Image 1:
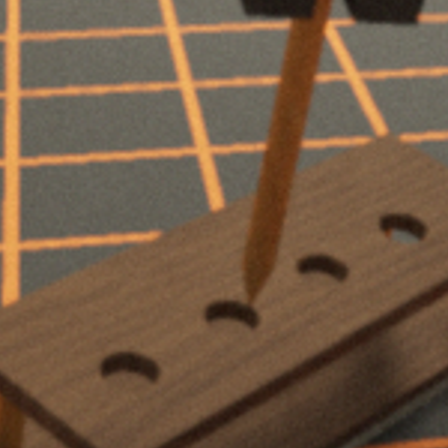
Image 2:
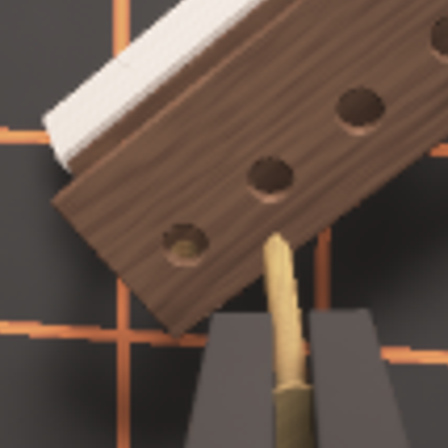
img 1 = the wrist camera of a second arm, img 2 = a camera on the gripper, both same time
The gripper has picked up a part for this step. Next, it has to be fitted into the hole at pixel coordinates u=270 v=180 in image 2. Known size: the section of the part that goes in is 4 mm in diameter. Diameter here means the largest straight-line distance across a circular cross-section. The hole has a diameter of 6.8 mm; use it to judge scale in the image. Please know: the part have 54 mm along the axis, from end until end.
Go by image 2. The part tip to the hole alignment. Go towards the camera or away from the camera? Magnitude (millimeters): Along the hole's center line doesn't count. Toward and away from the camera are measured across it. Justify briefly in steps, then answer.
Image 2: tip at [274, 235], hole at [270, 180]
Image 1: tip at [249, 304], hole at [231, 318]
Let g be the gap along the axis, d the offset away from image 2's camera, and s the offset to the right in image 2
s ≈ 0.3 mm
In image 2 it looks 8.5 mm out along the axis: 0.34 g + 0.94 d = 8.5
In image 1 it looks 2.0 mm out along the axis: 0.79 g - 0.59 d + 0.15 s = 2.0
Solving: g = 7.3 mm, d = 6.4 mm
Answer: Towards, 6.4 mm
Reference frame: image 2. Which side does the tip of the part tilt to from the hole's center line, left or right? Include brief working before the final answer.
Tip at [274, 235]
50 mm back along its center line: [294, 403]
If it were straight, that would be at [282, 401]
The difference has a component of 12.0 px right
At about 8.64 px/mm, that's 12.0 / 8.64 = 1.4 mm
Its rear end leans asin(1.4 / 50) = 2° that way, so its tip points left
Answer: Left
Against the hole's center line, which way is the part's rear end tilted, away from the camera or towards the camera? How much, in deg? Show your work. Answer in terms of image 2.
Tip at [274, 235]
50 mm back along its center line: [294, 403]
If it were straight, that would be at [282, 401]
The difference has a component of 2.1 px away from the camera
At about 7.65 px/mm, that's 2.1 / 7.65 = 0.3 mm
Its rear end leans asin(0.3 / 50) = 0° that way
Answer: 0°
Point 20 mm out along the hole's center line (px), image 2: [272, 228]
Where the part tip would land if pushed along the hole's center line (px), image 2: [274, 217]
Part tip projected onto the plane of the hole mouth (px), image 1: [241, 349]
